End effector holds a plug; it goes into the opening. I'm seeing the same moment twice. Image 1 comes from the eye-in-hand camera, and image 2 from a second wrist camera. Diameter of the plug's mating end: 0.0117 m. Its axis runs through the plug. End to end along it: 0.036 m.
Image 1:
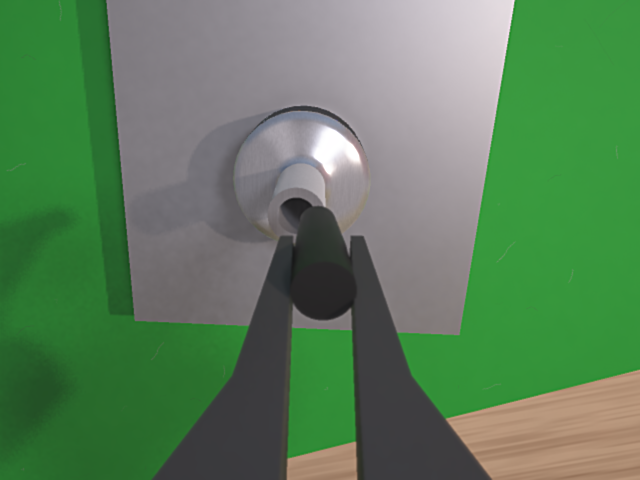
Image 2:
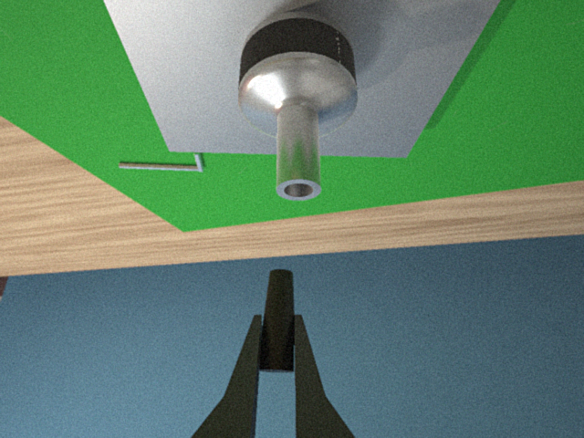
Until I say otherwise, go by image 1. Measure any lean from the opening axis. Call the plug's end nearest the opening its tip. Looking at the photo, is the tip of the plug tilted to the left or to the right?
To the left.
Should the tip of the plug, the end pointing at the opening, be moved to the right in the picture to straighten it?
Yes
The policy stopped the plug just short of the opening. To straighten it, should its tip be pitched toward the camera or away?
Its tip should be pitched away from the camera.
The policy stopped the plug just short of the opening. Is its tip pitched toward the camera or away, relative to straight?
Its tip is pitched toward the camera.
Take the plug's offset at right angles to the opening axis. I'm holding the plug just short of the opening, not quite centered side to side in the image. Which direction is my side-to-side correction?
Leftward.
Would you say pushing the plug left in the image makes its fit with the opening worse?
No
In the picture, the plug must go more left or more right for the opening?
More left
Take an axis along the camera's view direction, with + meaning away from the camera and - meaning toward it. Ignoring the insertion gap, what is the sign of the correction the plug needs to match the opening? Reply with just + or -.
+
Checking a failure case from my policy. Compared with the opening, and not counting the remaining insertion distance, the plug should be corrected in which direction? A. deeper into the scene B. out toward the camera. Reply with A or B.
A
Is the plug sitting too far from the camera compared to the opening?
No
